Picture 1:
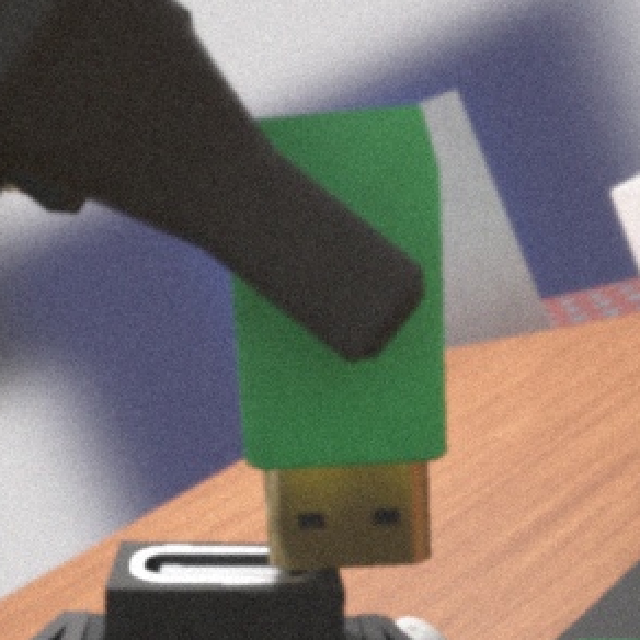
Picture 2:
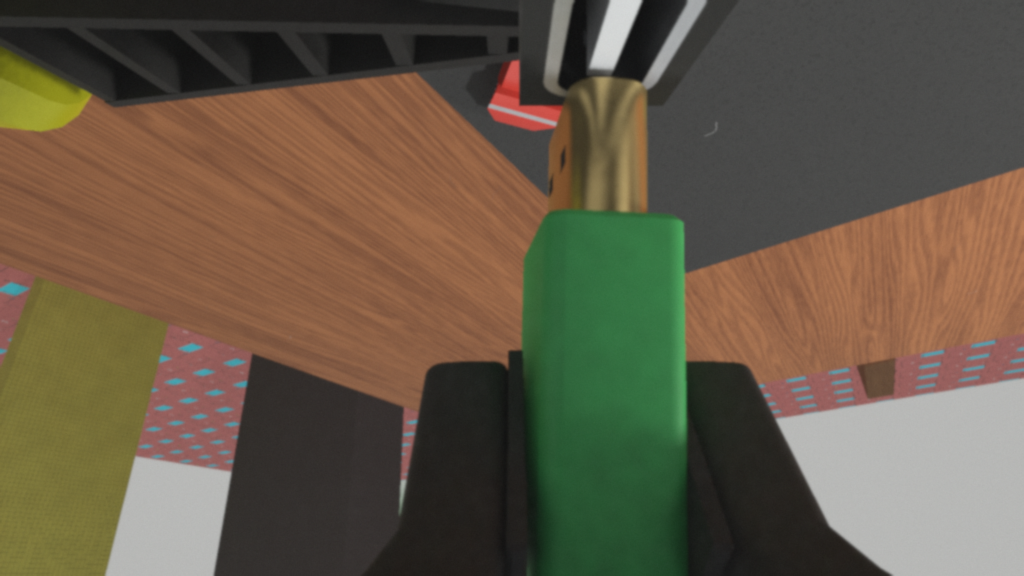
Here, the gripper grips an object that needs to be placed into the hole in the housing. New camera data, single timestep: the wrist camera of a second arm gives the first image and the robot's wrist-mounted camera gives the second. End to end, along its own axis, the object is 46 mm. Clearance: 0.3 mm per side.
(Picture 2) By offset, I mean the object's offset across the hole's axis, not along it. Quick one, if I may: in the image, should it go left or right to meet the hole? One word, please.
right
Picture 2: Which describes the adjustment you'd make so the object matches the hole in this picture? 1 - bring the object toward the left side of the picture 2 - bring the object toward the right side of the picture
2
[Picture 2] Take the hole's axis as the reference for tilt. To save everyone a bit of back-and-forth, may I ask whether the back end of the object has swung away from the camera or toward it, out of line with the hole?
Toward
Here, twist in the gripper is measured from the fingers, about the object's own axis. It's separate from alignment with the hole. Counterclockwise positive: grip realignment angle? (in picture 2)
+4°
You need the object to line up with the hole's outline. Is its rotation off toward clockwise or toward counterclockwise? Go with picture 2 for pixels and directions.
It's off toward clockwise.
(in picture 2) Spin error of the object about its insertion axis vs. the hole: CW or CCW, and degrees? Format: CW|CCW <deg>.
CW 4
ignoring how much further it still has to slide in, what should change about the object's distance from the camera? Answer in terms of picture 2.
make it closer
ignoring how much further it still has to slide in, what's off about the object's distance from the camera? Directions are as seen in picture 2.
it's too far
